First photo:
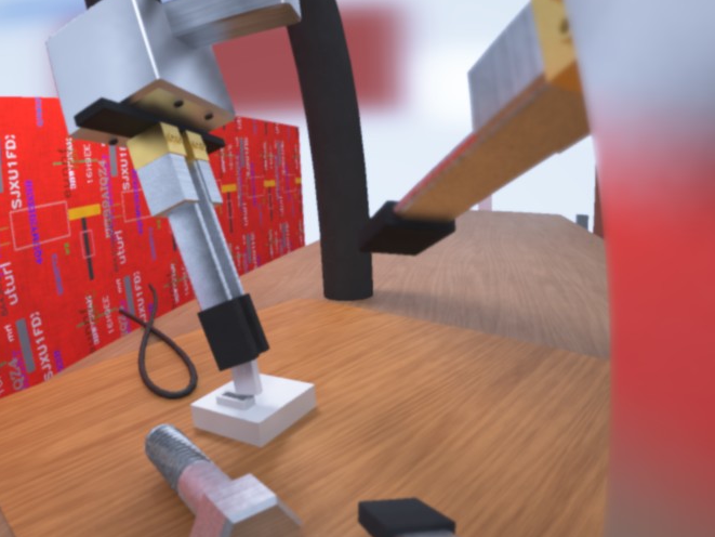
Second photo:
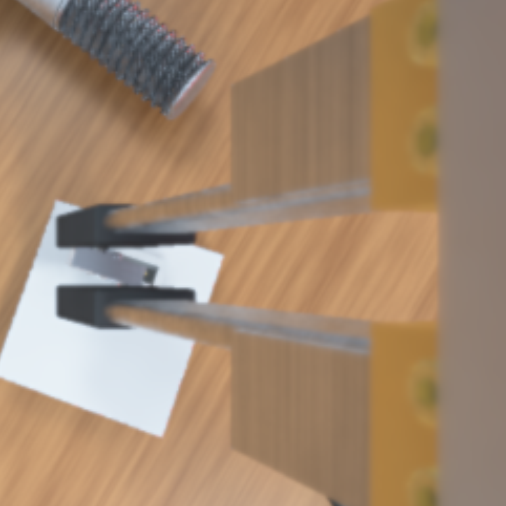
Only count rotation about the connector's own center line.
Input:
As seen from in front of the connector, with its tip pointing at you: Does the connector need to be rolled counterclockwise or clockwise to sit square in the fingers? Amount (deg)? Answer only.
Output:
clockwise, 19°
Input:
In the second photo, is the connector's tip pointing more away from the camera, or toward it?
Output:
away
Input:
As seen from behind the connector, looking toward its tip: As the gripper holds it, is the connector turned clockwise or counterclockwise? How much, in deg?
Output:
clockwise, 19°
